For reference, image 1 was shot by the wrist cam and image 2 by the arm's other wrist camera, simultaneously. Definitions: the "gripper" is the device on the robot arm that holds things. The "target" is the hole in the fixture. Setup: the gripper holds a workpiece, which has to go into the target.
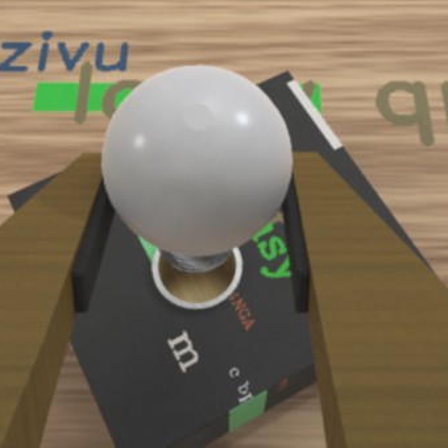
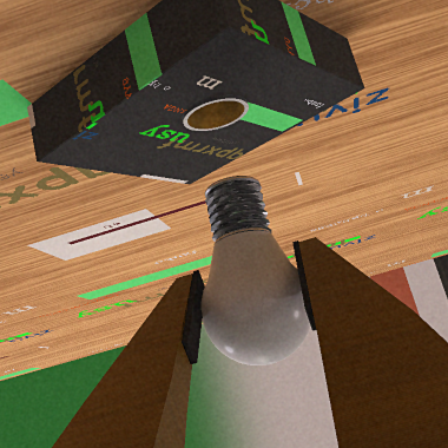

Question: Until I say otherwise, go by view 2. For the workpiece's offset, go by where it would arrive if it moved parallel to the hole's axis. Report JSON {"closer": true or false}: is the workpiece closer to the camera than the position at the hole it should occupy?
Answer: {"closer": true}
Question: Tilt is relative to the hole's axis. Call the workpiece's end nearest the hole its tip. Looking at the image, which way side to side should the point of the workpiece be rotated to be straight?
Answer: Left
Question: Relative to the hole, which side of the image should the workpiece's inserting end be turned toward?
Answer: Left
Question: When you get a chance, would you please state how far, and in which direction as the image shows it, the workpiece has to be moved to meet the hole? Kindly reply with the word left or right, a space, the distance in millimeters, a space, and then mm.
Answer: right 1.0 mm
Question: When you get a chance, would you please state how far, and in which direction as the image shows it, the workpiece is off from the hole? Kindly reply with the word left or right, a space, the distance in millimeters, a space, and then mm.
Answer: left 1.0 mm
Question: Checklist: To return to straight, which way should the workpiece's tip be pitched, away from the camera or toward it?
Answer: The tip should be pitched 5° toward the camera.
